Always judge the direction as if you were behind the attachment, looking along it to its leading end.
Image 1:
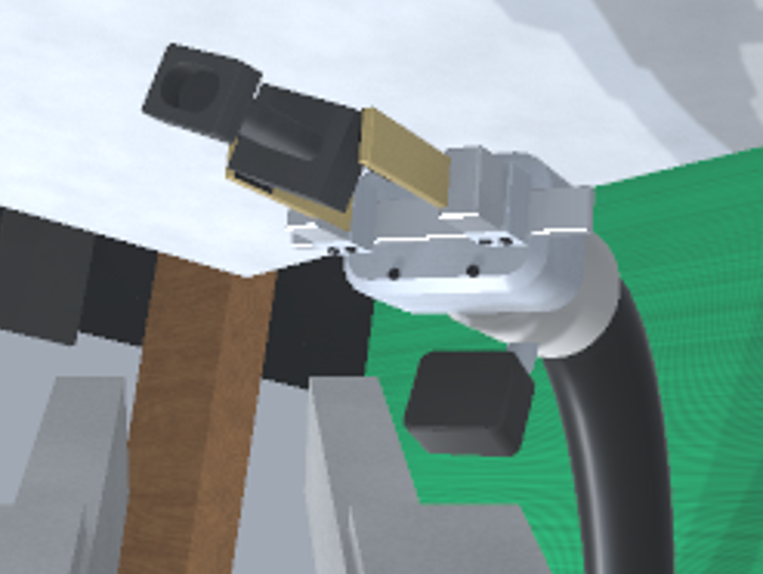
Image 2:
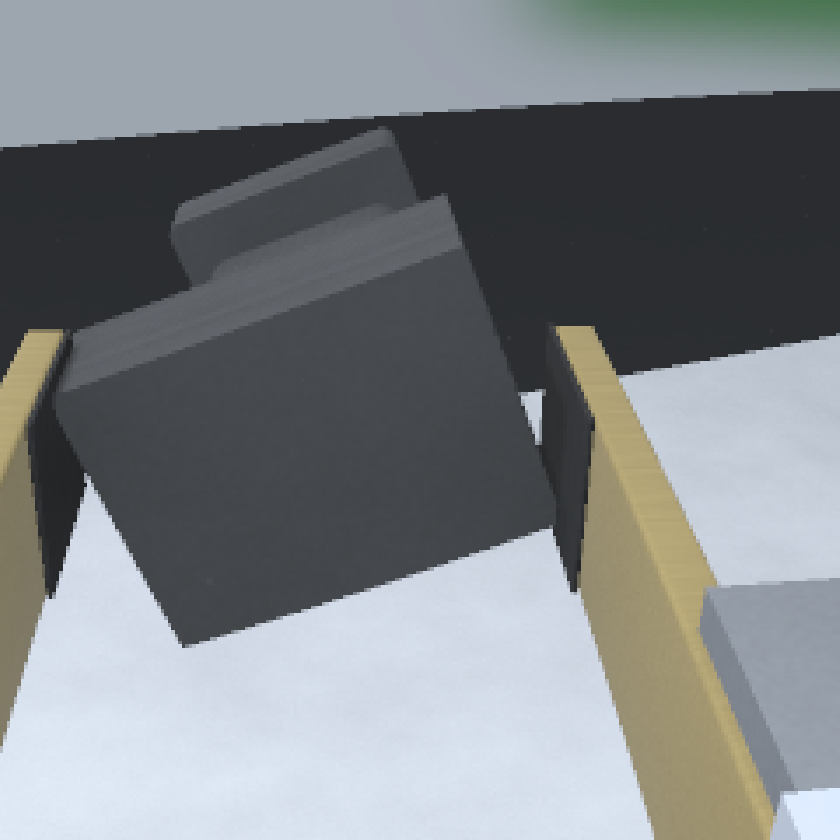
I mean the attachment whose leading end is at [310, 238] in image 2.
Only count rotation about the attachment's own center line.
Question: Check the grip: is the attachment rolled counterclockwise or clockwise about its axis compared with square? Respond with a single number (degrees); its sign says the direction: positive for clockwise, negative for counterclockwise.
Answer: -21

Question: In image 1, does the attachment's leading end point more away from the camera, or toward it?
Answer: toward
